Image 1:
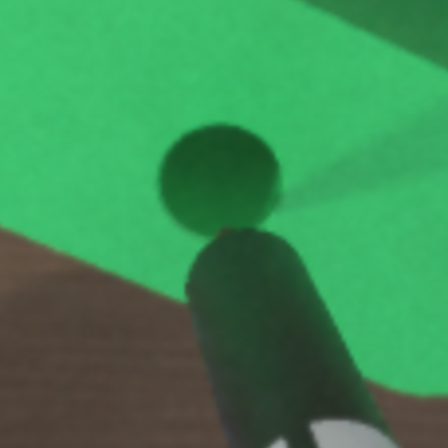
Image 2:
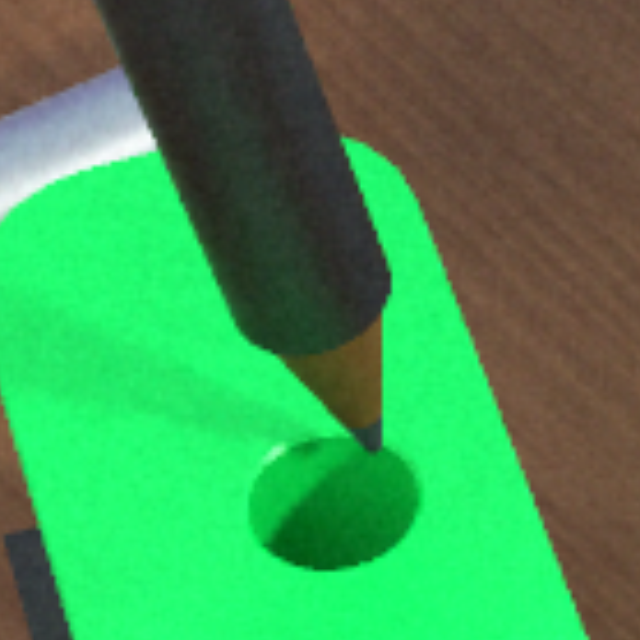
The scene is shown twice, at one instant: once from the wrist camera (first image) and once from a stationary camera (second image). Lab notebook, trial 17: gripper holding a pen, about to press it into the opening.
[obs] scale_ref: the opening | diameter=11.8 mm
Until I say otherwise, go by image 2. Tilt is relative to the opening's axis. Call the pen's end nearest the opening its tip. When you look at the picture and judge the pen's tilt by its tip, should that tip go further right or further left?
The tip should go further left.
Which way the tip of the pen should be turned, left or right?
It should be turned to the left.
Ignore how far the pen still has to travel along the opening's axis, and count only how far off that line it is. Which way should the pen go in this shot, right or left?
It should go left.
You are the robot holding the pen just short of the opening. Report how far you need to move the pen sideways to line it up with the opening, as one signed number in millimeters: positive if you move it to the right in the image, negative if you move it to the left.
-3 mm
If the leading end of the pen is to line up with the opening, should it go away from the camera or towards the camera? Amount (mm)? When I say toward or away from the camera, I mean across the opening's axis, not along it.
towards, 3 mm
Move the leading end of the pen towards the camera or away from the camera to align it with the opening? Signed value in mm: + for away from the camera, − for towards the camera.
-3
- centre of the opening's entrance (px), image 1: x=221, y=184
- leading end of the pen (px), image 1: x=225, y=231
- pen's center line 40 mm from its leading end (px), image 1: x=286, y=387
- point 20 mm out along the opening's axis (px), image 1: x=225, y=268
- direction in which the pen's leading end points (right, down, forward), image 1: [-0.17, -0.35, 0.92]
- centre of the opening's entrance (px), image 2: x=332, y=498
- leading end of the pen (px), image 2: x=374, y=447
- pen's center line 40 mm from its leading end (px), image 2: x=213, y=51
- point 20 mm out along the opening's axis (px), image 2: x=296, y=314
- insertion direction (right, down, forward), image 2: [-0.05, 0.59, 0.81]
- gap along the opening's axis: 2 mm
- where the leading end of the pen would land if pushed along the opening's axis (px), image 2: x=376, y=461
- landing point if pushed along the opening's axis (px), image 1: x=224, y=225
